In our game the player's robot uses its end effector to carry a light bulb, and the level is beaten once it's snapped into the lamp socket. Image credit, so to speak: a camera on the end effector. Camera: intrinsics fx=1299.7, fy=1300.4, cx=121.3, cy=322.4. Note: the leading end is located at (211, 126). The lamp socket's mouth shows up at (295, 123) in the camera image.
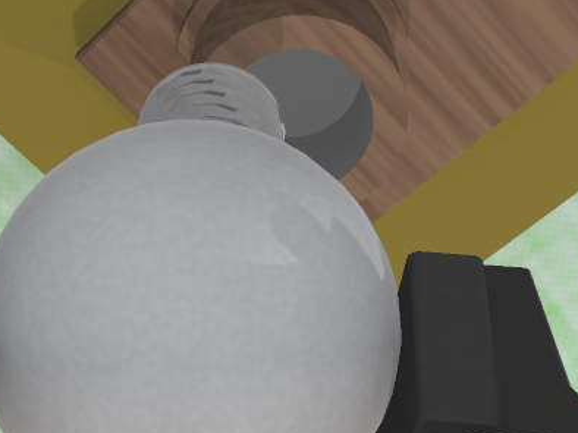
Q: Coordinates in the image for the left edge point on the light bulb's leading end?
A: (145, 126)
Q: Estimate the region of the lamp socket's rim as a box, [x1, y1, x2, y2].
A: [218, 49, 373, 193]
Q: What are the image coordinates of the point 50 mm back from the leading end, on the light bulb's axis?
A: (178, 409)
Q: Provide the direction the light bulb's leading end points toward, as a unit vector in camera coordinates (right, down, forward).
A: [0.11, -0.60, 0.79]
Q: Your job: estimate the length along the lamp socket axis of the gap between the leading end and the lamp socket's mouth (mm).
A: 3.0 mm
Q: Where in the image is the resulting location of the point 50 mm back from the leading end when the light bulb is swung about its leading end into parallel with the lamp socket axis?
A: (195, 363)
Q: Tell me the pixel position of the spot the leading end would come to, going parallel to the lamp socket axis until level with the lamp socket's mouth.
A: (212, 115)
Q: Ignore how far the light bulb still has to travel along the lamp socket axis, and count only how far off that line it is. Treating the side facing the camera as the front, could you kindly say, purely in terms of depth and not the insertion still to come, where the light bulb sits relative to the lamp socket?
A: In front of it
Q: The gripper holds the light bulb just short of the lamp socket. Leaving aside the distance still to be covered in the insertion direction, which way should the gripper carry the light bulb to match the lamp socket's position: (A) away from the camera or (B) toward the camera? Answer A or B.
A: A
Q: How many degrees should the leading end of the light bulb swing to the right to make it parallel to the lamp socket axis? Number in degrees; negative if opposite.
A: -1.8
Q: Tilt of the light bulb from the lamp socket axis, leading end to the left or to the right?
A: right
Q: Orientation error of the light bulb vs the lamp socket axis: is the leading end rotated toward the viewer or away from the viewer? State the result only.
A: toward
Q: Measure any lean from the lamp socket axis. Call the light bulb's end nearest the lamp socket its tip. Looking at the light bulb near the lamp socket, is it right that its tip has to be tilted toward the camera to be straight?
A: No
